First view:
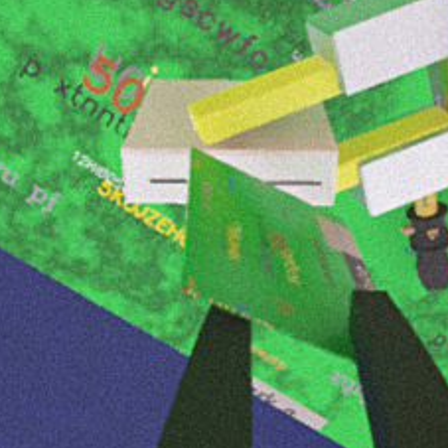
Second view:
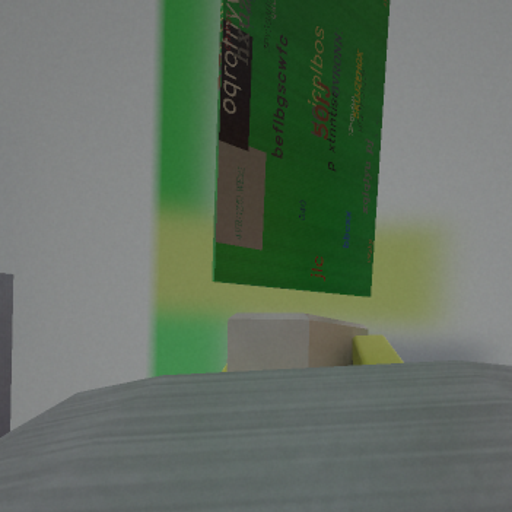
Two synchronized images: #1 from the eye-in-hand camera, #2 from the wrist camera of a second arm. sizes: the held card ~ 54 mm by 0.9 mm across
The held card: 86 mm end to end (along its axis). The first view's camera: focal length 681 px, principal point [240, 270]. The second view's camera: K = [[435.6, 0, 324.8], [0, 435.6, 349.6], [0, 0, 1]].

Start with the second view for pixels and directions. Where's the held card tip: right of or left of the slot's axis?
Left

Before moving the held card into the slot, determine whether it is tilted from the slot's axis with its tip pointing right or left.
Left

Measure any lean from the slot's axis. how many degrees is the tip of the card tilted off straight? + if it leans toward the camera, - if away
-3.8°

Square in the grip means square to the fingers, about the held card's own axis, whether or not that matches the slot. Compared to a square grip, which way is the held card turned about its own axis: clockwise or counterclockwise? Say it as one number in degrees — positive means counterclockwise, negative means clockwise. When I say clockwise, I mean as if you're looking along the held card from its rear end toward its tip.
-26.9

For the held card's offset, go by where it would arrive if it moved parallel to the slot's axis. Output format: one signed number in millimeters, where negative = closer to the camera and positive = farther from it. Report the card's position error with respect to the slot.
-10.8

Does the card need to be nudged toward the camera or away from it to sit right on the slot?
Away from it

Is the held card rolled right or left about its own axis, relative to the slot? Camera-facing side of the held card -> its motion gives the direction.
Left

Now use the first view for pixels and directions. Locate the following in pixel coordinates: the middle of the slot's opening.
[235, 182]

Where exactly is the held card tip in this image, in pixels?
[270, 185]

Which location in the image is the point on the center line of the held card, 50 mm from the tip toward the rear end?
[287, 259]

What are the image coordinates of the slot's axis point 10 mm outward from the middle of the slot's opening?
[235, 195]

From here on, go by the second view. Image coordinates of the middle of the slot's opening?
[309, 319]

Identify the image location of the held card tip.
[305, 290]

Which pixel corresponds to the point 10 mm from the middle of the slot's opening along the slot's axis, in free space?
[310, 283]

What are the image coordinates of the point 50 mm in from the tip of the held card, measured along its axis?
[315, 84]

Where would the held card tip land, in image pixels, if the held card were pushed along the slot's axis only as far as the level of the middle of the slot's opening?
[304, 317]

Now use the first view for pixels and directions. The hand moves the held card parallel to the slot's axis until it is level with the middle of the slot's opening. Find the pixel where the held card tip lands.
[269, 176]

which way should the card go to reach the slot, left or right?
left

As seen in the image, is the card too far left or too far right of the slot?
Too far right

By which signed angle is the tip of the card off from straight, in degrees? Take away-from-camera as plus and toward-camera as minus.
+2.6°
